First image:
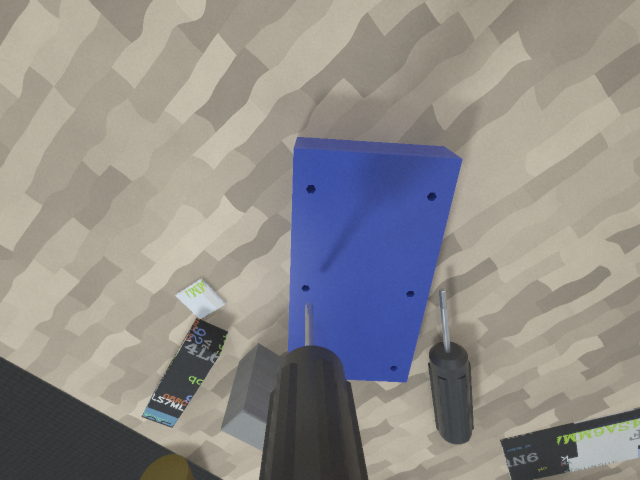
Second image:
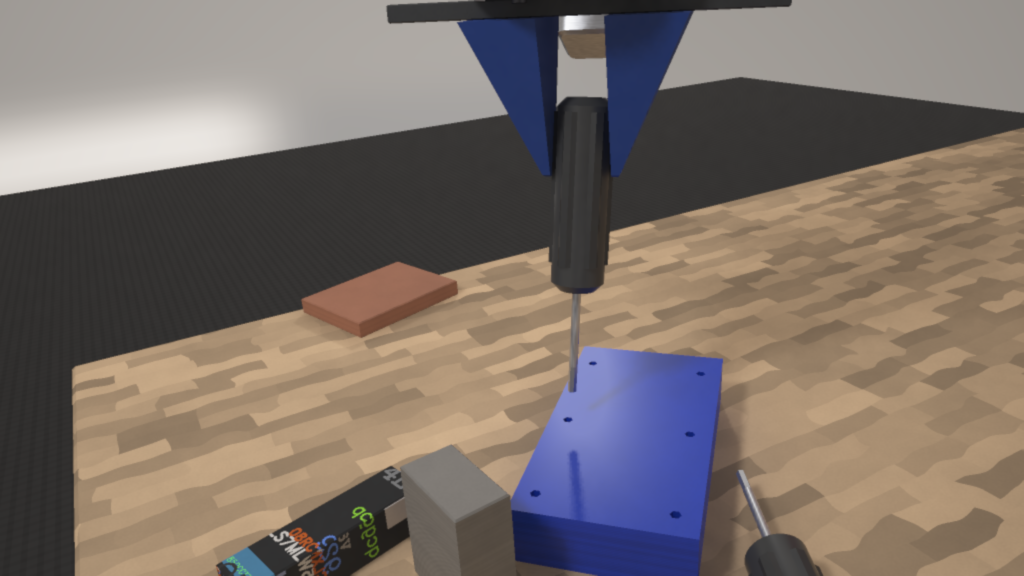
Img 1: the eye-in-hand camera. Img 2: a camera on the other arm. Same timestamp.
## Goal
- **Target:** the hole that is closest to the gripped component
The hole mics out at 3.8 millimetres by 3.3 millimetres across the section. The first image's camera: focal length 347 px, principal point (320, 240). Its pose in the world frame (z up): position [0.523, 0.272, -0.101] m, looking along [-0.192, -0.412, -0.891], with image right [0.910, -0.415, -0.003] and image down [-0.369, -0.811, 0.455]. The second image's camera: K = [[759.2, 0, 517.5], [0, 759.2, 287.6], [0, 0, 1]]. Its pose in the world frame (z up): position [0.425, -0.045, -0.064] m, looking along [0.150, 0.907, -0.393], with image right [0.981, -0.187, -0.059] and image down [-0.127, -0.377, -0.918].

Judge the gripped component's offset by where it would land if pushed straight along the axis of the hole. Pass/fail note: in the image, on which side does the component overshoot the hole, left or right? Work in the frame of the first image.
Right
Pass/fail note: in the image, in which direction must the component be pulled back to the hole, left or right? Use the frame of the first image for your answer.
Left
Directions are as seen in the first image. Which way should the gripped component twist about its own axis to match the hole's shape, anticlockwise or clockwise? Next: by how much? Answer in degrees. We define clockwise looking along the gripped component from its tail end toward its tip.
Can't tell exactly from this view: probably between 11° clockwise and 27° anticlockwise. I'd look again from closer, or from another side.
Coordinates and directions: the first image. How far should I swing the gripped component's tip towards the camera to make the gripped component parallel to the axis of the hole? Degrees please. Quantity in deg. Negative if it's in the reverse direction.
+11
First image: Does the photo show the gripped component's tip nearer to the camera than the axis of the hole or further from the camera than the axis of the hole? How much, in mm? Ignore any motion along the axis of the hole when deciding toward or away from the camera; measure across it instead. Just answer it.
Nearer, 1 mm
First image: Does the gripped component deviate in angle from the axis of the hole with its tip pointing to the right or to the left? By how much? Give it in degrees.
Left, 2°
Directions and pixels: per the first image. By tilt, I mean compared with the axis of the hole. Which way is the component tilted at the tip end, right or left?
Left
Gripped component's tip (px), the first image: (309, 305)
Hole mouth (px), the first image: (305, 288)
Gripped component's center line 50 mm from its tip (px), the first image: (311, 394)
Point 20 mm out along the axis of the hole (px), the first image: (303, 318)
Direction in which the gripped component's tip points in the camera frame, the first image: [-0.04, -0.29, 0.96]
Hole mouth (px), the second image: (568, 419)
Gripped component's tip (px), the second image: (572, 391)
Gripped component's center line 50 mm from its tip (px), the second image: (578, 260)
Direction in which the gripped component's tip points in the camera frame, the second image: [-0.03, 0.97, 0.24]
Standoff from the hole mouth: 12 mm
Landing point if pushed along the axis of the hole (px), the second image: (573, 419)
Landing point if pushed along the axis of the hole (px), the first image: (310, 287)
